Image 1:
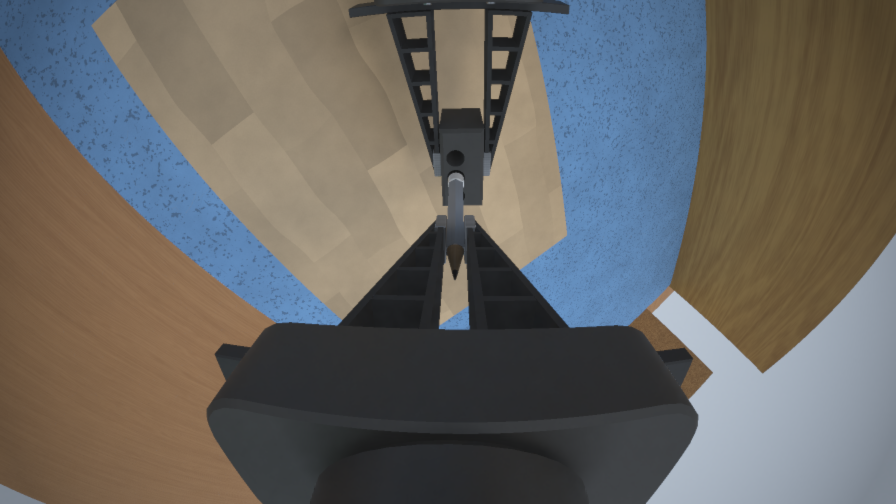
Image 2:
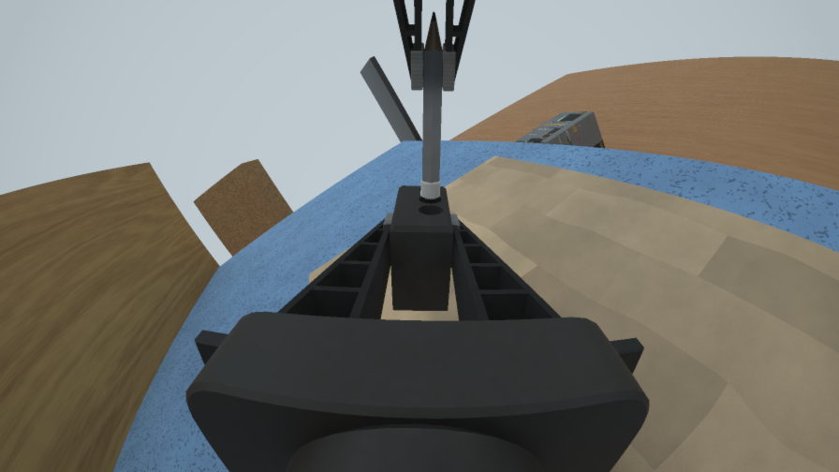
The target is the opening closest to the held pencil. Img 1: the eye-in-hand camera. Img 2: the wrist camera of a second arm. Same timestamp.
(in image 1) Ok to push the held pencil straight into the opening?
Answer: Yes. It's lined up and straight, so guide it straight in.

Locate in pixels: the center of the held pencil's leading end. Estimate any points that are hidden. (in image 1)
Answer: (455, 178)

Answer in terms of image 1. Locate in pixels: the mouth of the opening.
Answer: (455, 177)

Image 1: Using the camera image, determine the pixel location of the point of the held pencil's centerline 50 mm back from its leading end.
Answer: (455, 219)

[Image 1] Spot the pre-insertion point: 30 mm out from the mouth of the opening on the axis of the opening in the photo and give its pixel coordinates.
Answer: (455, 200)

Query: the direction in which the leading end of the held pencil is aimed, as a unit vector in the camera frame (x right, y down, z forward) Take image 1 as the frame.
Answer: [0.02, -0.64, 0.77]

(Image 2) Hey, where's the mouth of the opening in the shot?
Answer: (430, 199)

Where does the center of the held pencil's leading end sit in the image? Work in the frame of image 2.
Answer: (430, 196)

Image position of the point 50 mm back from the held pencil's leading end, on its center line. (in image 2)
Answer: (432, 105)

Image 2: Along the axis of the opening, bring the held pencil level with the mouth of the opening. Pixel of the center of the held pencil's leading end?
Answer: (430, 199)

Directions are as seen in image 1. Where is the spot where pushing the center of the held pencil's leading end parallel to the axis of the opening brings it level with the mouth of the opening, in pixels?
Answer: (455, 177)
